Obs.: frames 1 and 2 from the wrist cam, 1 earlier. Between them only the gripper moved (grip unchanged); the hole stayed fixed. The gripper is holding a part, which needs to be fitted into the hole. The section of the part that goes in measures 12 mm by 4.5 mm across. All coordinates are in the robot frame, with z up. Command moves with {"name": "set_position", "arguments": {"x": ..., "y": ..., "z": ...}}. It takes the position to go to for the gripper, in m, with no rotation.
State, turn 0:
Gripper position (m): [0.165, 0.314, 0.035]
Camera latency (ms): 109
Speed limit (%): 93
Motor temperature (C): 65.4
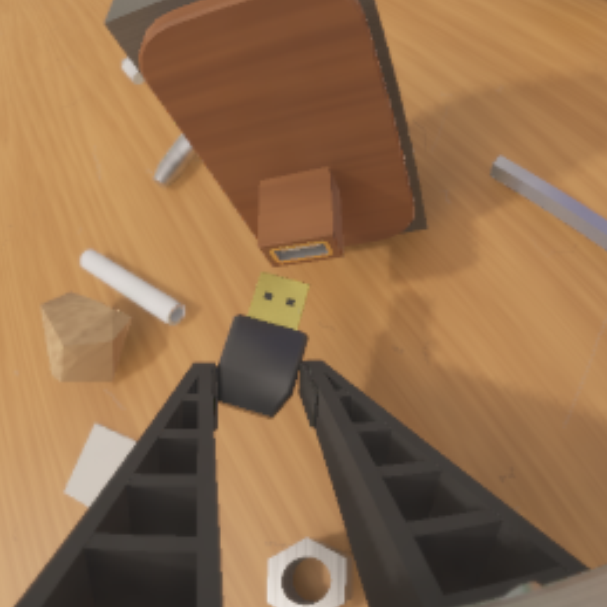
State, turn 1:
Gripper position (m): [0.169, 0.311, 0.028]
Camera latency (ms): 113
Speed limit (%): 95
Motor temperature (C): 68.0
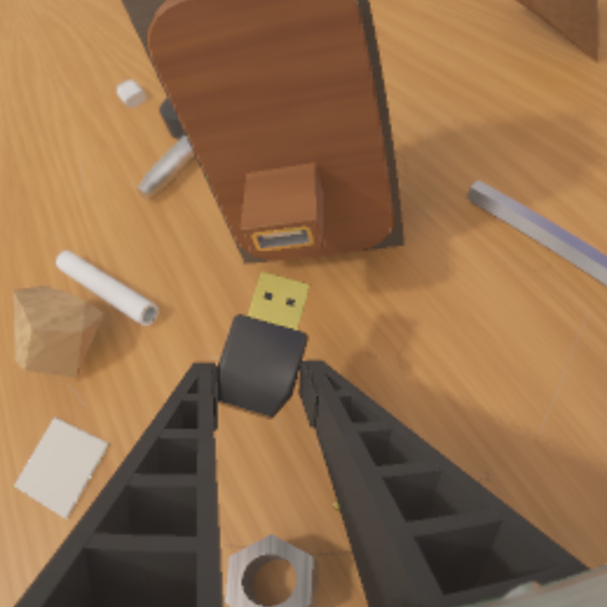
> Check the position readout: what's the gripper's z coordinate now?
0.028 m
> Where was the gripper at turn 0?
[0.165, 0.314, 0.035]
